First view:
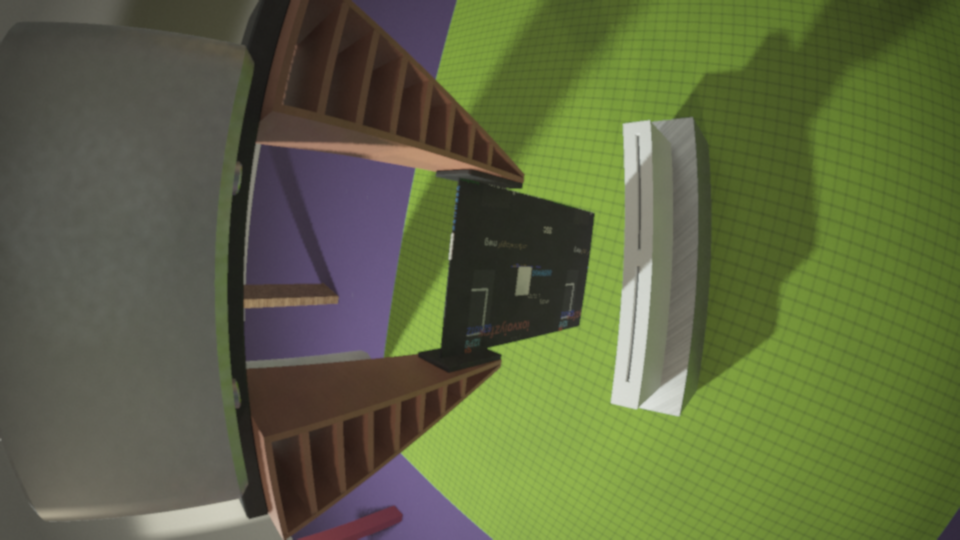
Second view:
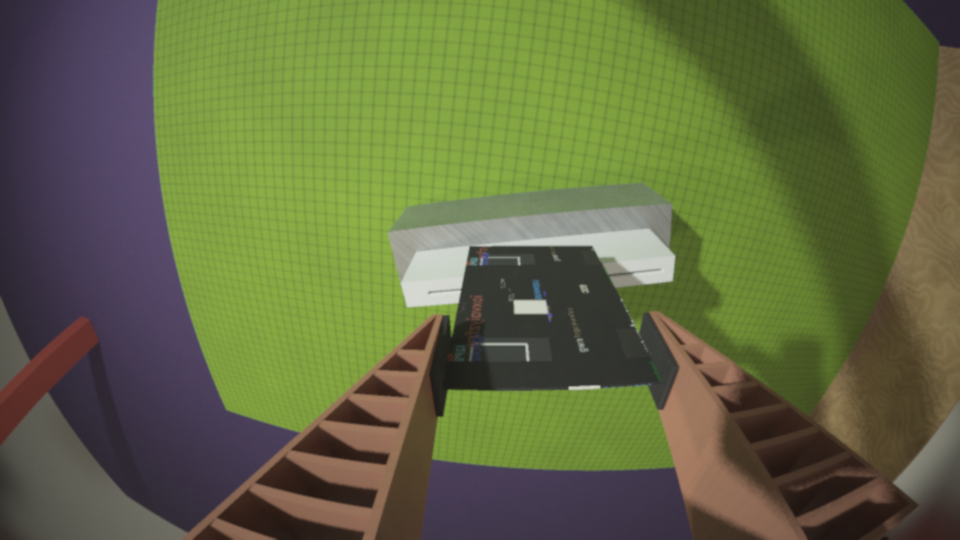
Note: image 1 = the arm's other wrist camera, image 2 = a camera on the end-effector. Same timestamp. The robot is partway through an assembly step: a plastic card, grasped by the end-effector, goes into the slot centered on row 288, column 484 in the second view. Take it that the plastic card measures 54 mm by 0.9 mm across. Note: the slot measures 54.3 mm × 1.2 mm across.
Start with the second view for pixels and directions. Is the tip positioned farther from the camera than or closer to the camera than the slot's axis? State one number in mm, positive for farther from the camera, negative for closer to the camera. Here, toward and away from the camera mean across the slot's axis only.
-24.4
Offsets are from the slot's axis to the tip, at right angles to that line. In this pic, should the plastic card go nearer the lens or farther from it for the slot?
Farther
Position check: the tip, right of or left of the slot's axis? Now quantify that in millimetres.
Right, 22.2 mm
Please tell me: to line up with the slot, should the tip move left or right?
Left
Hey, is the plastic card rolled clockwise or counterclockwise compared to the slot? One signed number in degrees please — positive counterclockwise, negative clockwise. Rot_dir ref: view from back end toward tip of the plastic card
-5.9
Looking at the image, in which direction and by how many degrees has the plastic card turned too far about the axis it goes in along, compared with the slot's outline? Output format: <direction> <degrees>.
clockwise 5.9
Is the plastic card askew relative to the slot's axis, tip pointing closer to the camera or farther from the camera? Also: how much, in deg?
0.0°
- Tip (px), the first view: [587, 270]
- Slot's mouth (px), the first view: [633, 324]
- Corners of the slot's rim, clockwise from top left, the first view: [636, 268], [639, 268], [629, 378], [626, 378]
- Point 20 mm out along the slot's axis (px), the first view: [617, 330]
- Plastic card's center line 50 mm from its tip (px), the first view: [523, 270]
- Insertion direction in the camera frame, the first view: [0.69, 0.00, 0.72]
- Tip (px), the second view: [531, 246]
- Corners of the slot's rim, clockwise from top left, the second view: [431, 292], [538, 282], [538, 284], [431, 294]
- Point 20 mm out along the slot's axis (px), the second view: [482, 310]
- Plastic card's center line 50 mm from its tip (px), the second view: [543, 308]
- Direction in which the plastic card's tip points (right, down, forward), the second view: [0.05, -0.45, 0.89]
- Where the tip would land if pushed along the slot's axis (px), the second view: [530, 239]
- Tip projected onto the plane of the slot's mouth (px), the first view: [594, 270]
